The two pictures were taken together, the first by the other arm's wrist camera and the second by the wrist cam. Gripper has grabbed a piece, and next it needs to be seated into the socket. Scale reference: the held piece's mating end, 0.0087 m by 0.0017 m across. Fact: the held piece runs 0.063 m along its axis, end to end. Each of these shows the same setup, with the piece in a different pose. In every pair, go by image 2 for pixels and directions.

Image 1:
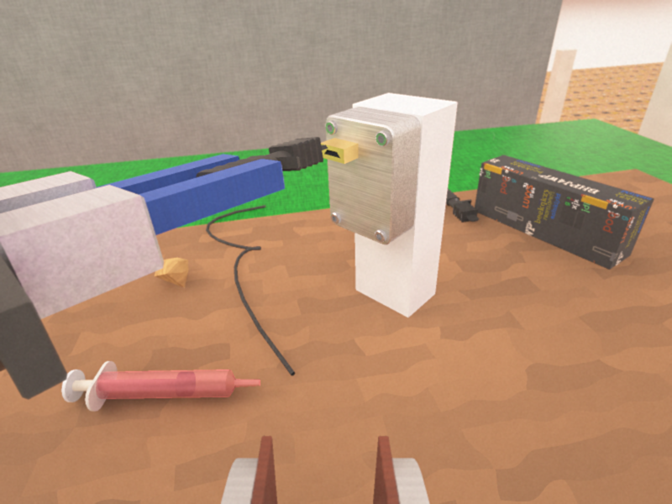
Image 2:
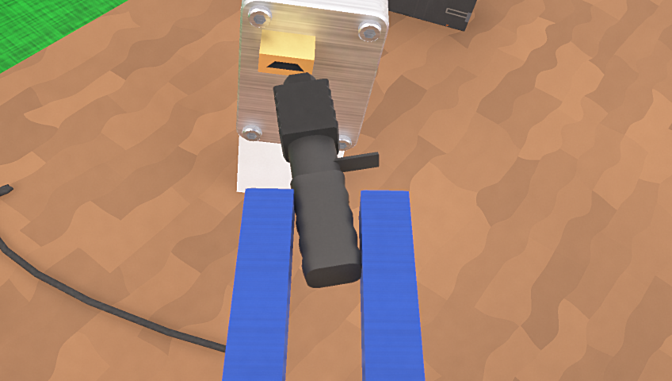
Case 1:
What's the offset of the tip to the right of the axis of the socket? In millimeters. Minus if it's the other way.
+3.7
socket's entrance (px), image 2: (285, 66)
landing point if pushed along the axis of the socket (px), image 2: (300, 49)
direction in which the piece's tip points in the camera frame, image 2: [-0.15, -0.75, 0.64]
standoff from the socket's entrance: 10.0 mm

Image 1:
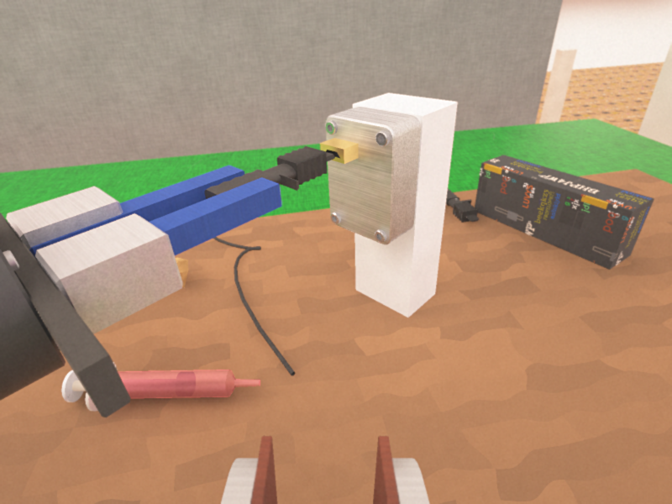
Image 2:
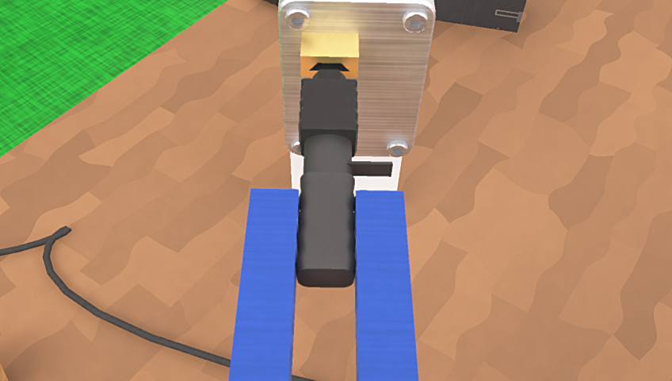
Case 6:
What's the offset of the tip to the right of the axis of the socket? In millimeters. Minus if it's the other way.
0.0
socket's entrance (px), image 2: (329, 67)
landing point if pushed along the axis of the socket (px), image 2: (329, 67)
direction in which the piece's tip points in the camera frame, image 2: [0.01, -0.78, 0.63]
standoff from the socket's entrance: 1.8 mm

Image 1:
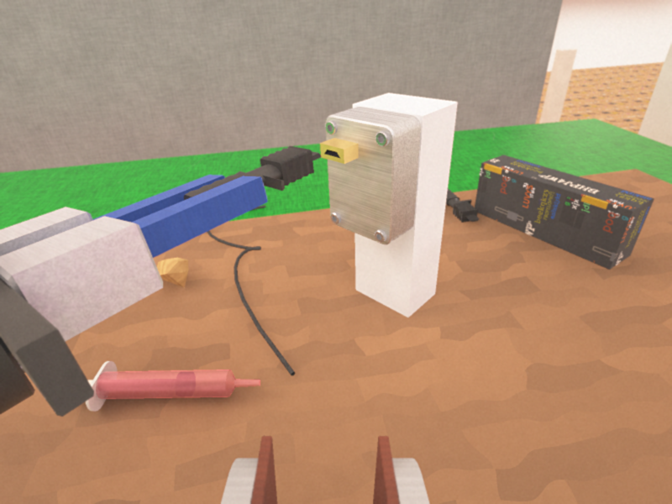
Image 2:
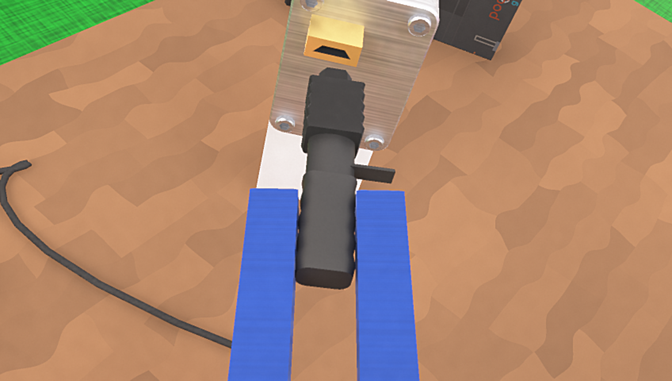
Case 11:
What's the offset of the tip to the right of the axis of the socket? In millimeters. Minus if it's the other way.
+1.6
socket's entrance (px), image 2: (332, 51)
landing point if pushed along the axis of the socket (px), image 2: (339, 42)
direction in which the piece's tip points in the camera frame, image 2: [0.04, -0.78, 0.62]
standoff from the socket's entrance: 11.8 mm

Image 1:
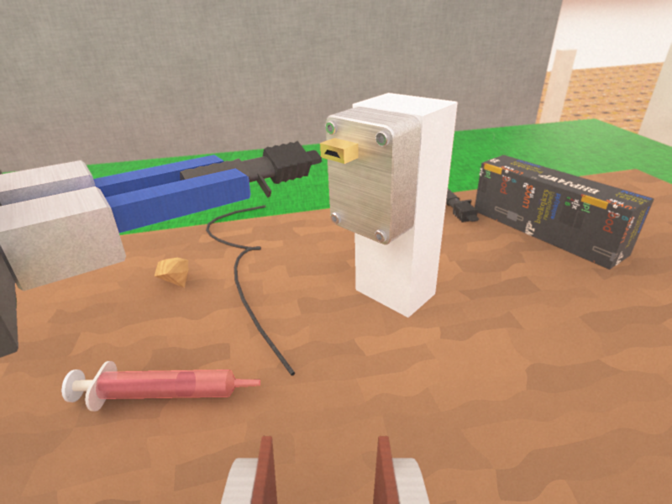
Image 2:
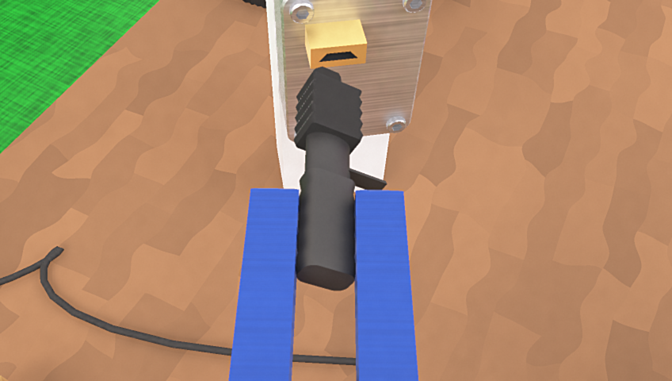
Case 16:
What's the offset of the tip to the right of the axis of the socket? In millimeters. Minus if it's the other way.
-3.4
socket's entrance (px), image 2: (338, 56)
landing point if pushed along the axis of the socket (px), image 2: (325, 57)
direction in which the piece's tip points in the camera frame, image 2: [0.01, -0.78, 0.63]
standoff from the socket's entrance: 5.5 mm

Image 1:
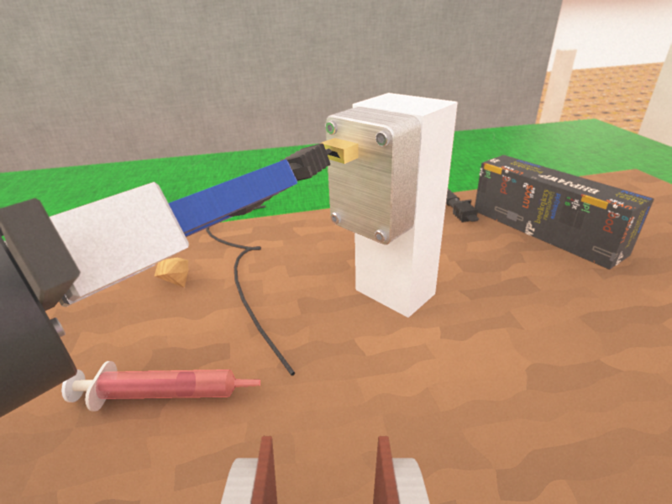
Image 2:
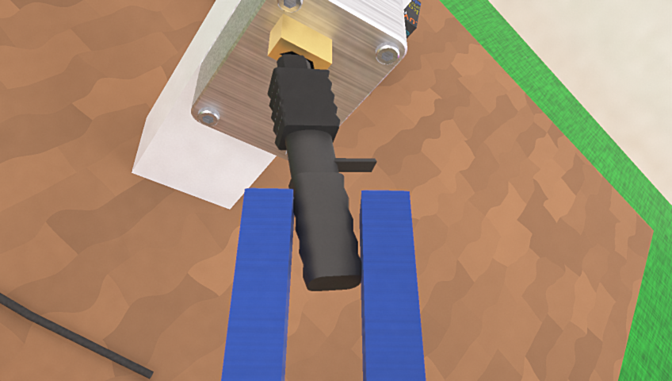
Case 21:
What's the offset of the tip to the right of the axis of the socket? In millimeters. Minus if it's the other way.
-1.7
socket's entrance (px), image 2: (299, 59)
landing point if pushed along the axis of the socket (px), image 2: (293, 52)
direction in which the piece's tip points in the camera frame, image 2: [-0.17, -0.84, 0.51]
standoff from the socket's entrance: 1.7 mm
